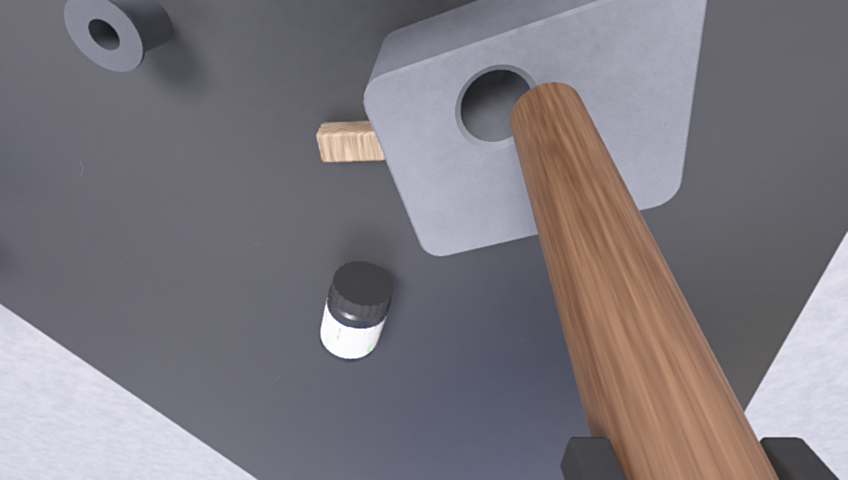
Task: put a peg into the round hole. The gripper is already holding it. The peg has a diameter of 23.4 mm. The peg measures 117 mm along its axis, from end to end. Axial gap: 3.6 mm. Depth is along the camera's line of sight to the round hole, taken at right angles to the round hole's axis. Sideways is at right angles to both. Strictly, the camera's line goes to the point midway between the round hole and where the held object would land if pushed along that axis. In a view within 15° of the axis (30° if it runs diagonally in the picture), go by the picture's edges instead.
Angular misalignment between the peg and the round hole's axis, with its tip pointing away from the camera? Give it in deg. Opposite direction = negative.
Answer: -7.9
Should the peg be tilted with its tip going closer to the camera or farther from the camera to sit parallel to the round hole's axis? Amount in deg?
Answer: Farther, 7.9°
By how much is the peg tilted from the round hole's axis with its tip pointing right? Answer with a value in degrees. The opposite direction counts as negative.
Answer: 5.9
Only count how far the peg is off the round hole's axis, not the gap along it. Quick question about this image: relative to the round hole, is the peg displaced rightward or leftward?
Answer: It's displaced rightward.
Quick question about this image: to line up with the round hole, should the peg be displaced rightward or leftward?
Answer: It should be displaced leftward.
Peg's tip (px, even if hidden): (544, 113)
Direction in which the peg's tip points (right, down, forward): [0.01, -0.76, 0.65]
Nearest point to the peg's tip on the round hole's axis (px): (498, 113)
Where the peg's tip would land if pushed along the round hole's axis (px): (541, 109)
